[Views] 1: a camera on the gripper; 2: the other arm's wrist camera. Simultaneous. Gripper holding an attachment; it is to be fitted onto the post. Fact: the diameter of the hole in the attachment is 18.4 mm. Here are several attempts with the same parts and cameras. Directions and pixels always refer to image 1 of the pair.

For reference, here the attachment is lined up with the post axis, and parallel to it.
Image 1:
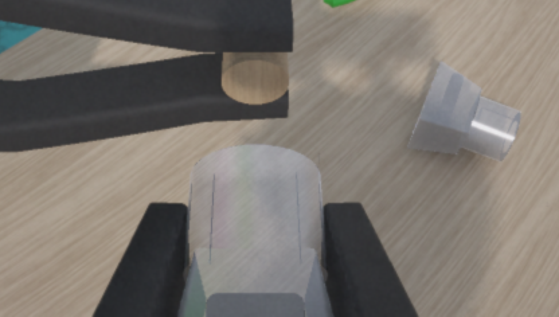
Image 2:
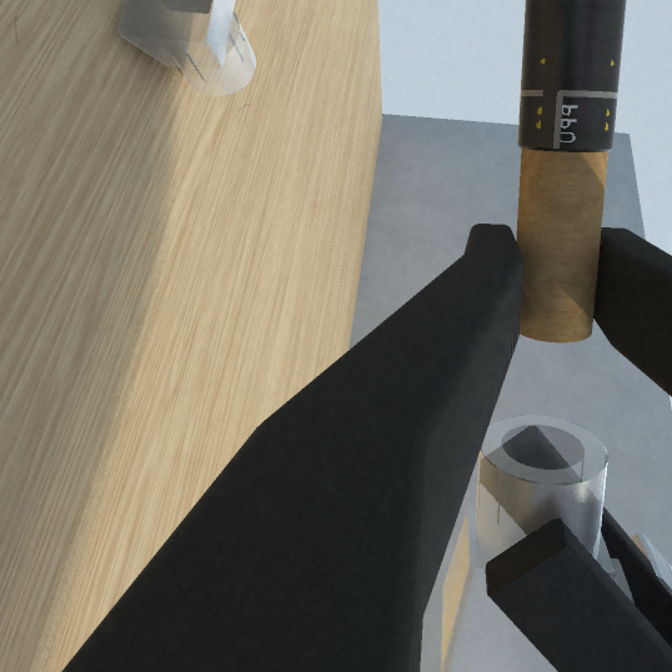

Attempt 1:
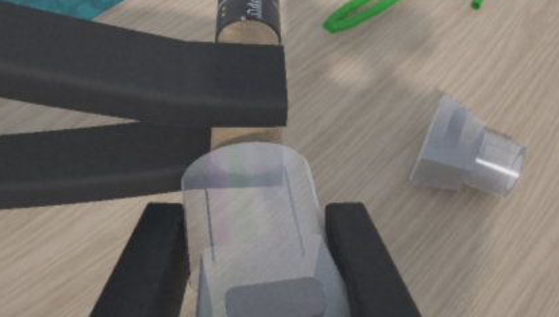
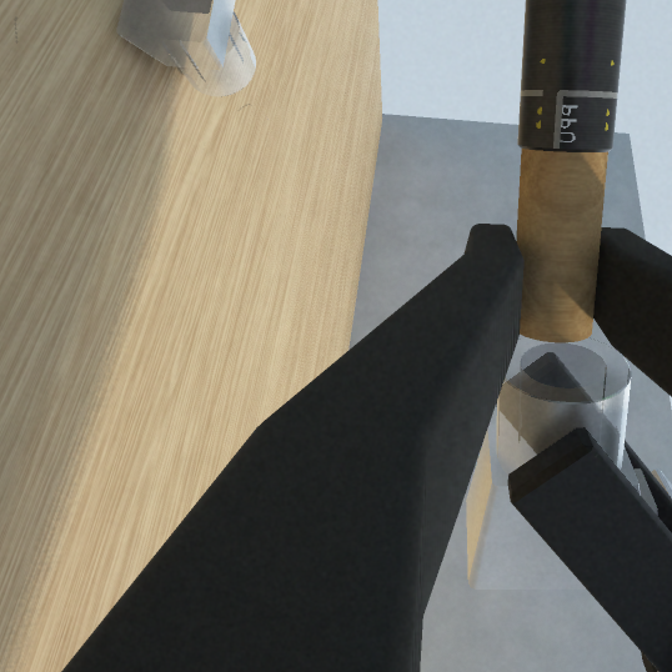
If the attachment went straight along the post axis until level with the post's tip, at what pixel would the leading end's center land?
(246, 149)
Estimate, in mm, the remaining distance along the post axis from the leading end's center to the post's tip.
8.2 mm

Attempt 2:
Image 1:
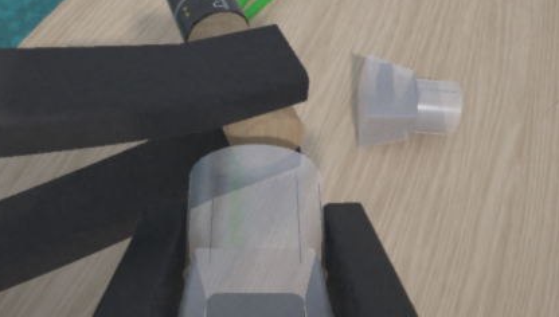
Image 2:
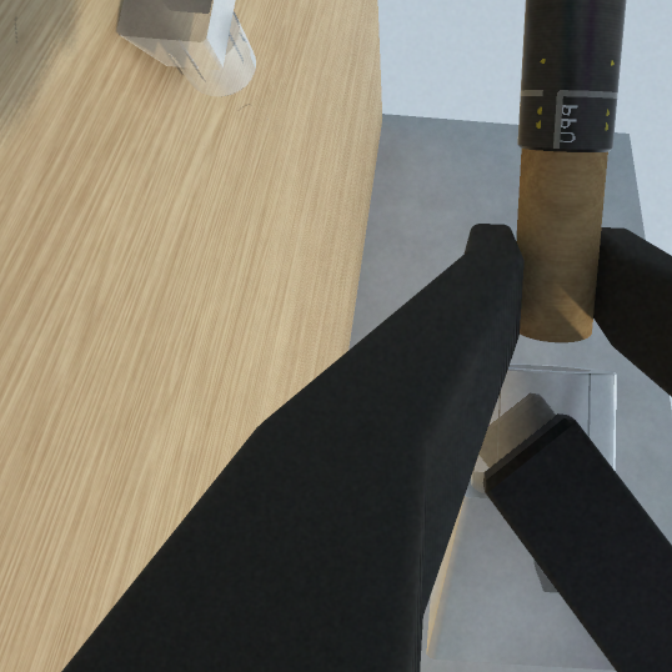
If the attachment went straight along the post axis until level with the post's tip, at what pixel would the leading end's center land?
(244, 156)
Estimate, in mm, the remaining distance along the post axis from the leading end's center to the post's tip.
6.5 mm
